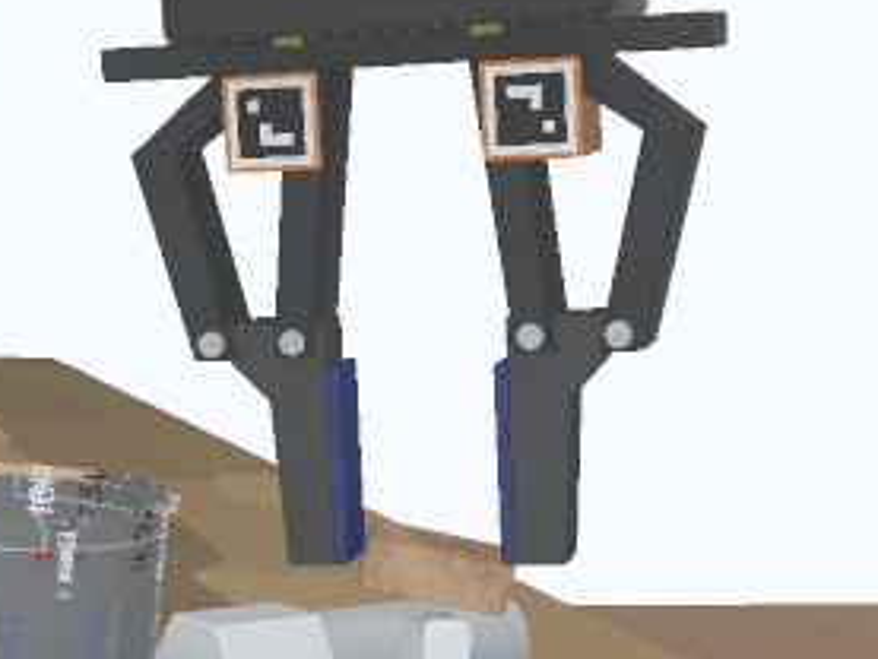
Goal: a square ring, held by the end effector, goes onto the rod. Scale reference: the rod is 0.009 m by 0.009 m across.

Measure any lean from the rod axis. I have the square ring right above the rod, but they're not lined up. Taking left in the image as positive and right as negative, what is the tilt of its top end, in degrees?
-9.0°
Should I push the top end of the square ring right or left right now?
Left
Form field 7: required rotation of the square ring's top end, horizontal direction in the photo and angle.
Left, 9.0°
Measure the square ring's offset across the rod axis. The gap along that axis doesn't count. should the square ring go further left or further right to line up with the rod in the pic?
further right
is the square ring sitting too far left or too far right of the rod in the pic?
too far left
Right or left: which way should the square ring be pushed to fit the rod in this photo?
It should be pushed to the right.
